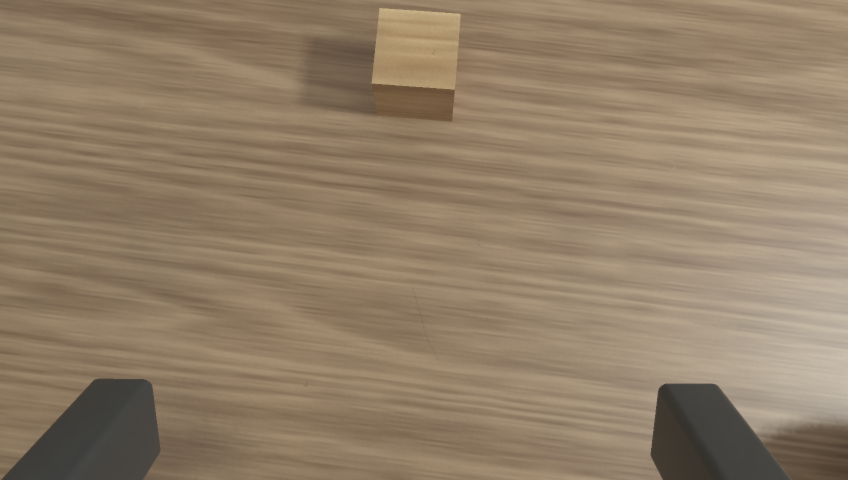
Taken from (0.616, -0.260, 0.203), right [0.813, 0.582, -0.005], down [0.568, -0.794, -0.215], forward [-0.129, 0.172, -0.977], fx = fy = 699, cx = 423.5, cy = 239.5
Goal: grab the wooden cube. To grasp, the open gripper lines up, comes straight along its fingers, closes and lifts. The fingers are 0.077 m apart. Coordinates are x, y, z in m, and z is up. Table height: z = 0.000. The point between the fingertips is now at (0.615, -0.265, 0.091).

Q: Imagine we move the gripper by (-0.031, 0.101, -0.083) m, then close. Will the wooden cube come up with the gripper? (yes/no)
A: no
